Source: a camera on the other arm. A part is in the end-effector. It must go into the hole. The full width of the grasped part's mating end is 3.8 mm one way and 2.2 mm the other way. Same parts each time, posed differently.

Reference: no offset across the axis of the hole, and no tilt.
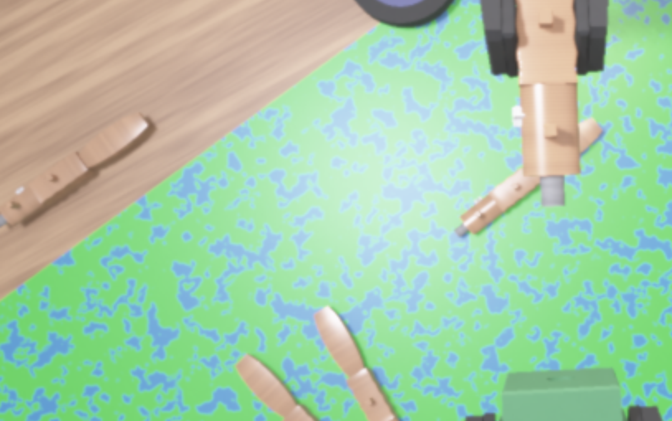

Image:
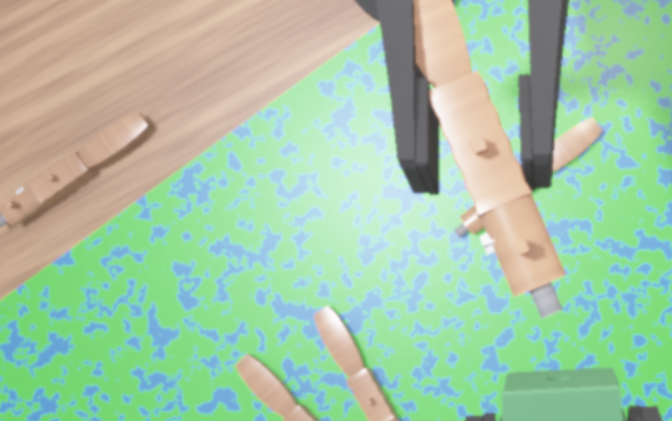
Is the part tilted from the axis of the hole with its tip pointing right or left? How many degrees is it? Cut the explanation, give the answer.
21 degrees right
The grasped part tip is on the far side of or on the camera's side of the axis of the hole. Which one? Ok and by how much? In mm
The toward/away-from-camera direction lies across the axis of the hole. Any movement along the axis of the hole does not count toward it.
1.4 mm to the far side
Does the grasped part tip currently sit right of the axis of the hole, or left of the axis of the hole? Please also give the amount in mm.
0.9 mm left
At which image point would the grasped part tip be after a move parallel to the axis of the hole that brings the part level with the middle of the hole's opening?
(554, 377)
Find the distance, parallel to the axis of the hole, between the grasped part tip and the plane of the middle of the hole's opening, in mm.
9.9 mm
